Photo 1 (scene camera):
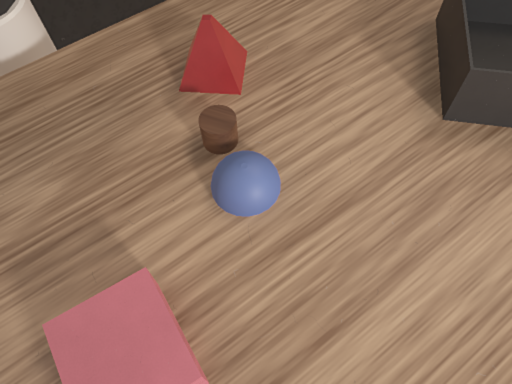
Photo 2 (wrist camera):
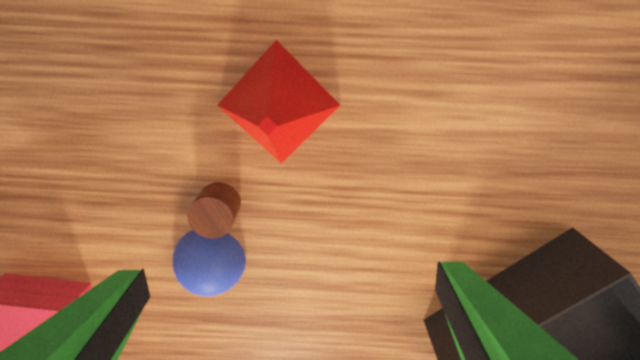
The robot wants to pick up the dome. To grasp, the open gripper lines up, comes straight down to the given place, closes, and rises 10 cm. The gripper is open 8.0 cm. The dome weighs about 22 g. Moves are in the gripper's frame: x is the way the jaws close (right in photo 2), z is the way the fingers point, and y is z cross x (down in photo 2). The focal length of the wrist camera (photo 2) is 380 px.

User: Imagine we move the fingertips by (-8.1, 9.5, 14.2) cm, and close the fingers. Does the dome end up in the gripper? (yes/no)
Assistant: yes
